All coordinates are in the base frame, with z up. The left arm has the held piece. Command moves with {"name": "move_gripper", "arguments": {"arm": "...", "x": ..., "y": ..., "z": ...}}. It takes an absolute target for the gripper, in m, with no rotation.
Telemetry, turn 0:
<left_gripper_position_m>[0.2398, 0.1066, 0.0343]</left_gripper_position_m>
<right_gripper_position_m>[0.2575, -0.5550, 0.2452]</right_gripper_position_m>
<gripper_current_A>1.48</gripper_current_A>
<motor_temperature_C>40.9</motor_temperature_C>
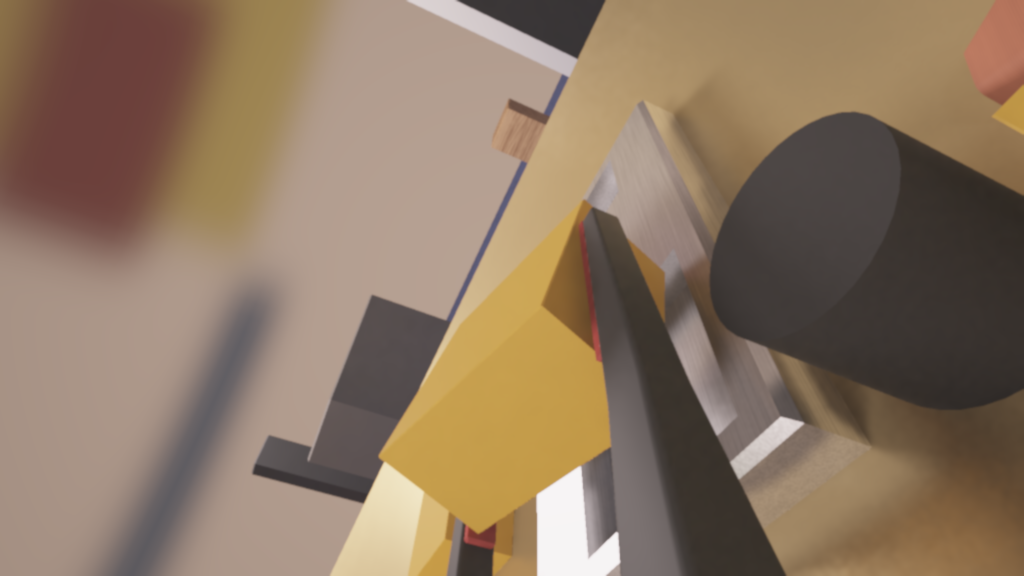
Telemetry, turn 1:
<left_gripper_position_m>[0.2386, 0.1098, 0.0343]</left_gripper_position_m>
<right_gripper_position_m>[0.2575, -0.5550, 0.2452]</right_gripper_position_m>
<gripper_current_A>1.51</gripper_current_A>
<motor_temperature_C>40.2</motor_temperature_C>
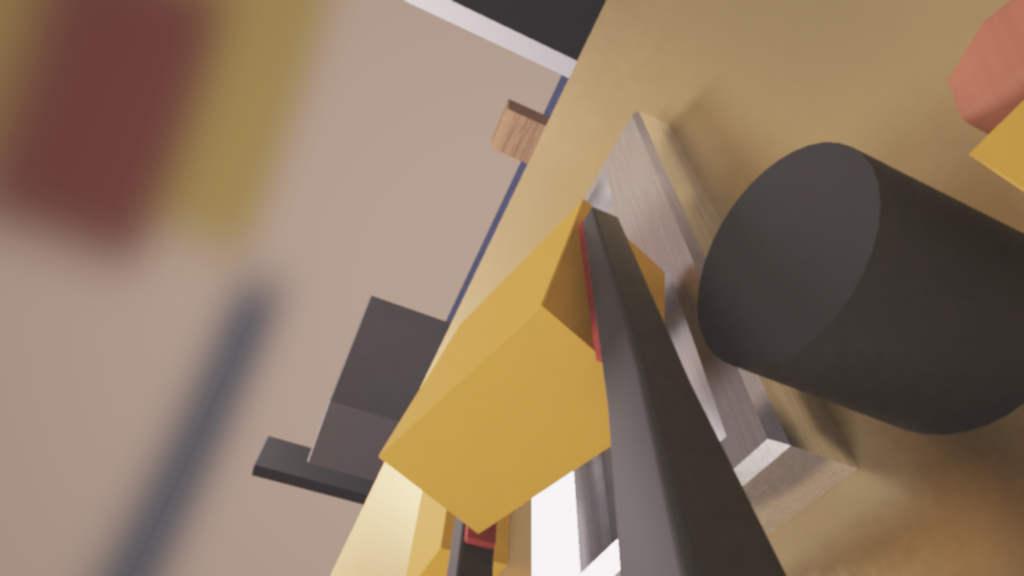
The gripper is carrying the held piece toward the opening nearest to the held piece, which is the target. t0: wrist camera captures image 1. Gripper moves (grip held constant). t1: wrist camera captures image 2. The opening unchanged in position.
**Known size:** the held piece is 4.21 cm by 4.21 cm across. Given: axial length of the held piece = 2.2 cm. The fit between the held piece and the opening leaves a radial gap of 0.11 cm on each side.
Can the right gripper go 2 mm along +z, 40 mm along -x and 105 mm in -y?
{"name": "move_gripper", "arguments": {"arm": "right", "x": 0.2175, "y": -0.6600, "z": 0.2472}}

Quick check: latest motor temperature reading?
40.2 C
